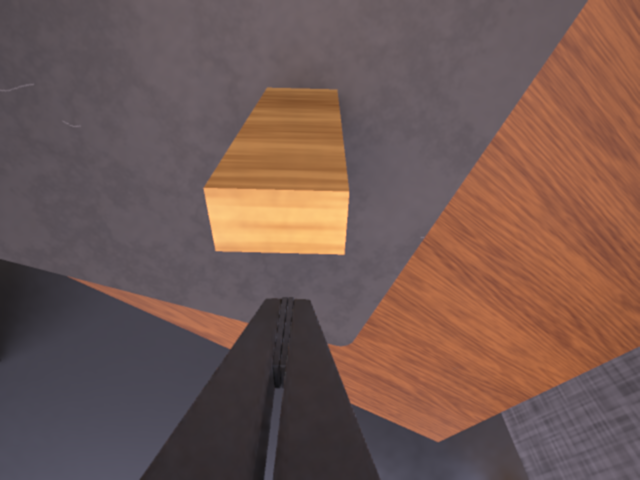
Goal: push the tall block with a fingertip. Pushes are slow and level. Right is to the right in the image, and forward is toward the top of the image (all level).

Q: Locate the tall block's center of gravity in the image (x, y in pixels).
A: [294, 146]
